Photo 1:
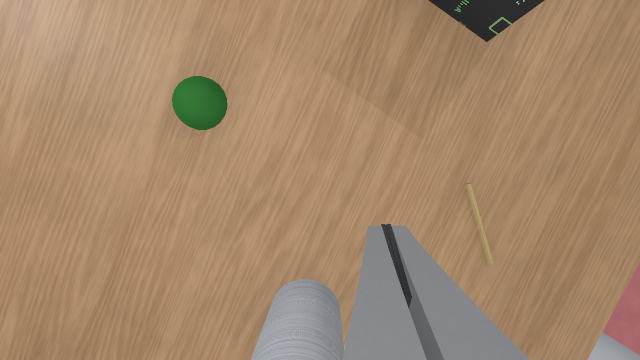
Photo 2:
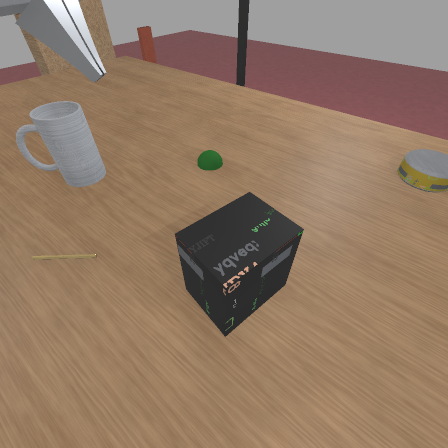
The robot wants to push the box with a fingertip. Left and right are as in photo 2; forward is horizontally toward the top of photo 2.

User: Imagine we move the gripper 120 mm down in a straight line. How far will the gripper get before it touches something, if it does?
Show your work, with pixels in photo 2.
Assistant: Path of the gripper's tip: (100, 78) to (129, 171)
Height above the table: 174 mm to 54 mm
Nothing is in the way.
Answer: All the way
